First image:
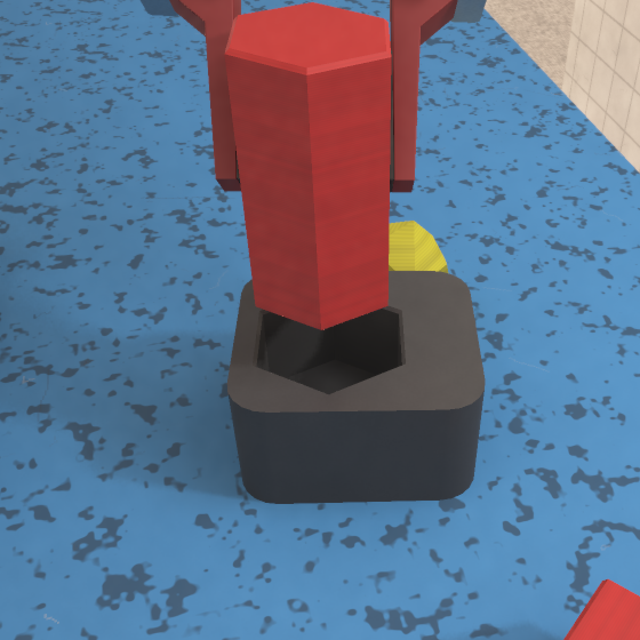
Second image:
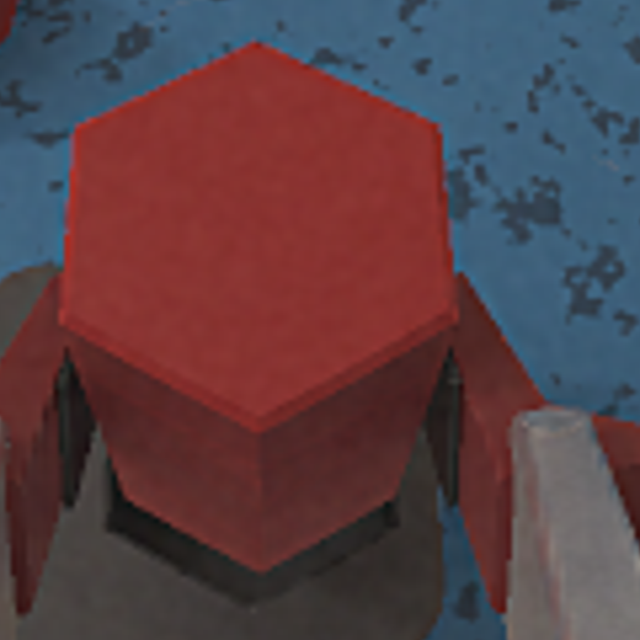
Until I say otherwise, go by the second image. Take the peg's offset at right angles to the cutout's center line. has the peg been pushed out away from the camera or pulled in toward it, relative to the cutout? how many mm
pulled in toward the camera, 2 mm

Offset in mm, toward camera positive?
2 mm

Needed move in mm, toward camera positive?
-2 mm

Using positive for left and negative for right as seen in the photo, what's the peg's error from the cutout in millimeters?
-1 mm

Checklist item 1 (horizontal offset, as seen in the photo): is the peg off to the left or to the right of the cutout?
Right

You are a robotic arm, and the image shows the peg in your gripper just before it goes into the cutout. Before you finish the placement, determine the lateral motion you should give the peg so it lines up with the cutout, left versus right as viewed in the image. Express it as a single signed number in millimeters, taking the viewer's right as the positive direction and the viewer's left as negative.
-1 mm
